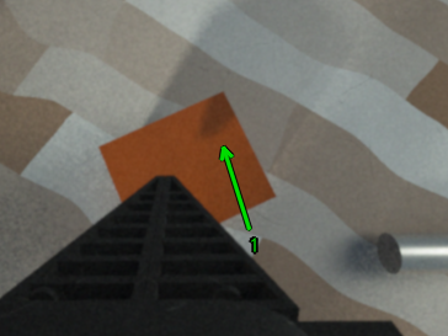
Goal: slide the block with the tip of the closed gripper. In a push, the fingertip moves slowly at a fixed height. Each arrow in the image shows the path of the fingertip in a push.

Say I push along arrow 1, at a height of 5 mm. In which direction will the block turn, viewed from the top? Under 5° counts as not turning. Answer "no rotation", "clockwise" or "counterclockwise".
counterclockwise
